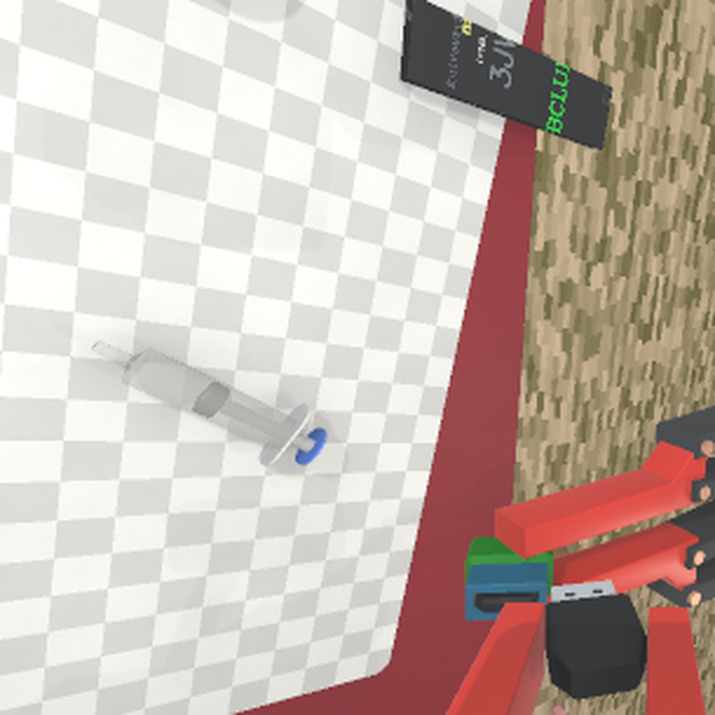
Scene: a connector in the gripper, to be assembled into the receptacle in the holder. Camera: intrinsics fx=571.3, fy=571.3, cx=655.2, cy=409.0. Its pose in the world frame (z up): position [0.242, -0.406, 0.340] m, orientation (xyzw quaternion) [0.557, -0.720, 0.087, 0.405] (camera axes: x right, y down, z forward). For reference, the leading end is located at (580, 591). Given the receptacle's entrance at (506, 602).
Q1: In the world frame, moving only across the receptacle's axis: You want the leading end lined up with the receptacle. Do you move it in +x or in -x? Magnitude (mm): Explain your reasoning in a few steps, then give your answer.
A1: Move right ≈ -17.0 mm, along [-0.16, -0.82, 0.55]
Move away from the camera ≈ 5.1 mm, along [-0.96, 0.27, 0.12]
x: -17.0 × -0.16 + 5.1 × -0.96 = -2.2 mm
Answer: 2.2 mm -x
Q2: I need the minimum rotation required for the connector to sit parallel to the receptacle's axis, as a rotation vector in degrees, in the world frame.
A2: [-5, 2, 0]
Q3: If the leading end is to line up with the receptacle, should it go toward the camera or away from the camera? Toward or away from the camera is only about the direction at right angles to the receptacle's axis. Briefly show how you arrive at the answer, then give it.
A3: Leading end at (580, 591), receptacle at (506, 602)
Gap along the axis ≈ 4.9 mm
Pushed straight in, it lands at (579, 580)
Its miss has a component of 19.3 px toward the camera
Scale that way ≈ 3.78 px/mm
Offset = 19.3 / 3.78 = 5.1 mm
Answer: Away
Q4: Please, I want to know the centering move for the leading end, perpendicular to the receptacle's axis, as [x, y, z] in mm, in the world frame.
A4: [-2.2, 15.3, -8.8]
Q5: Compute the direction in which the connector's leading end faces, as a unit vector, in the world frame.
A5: [-0.22, -0.43, -0.88]
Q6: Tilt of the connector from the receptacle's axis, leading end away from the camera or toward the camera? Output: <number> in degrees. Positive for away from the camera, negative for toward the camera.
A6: -1
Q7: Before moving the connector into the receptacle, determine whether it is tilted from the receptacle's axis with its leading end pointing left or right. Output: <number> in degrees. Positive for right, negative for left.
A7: -6
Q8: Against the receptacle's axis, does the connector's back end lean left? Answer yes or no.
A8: No
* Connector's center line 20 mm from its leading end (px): (596, 646)
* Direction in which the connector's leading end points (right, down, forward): [-0.27, -0.25, 0.93]
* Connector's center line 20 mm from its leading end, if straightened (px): (586, 646)
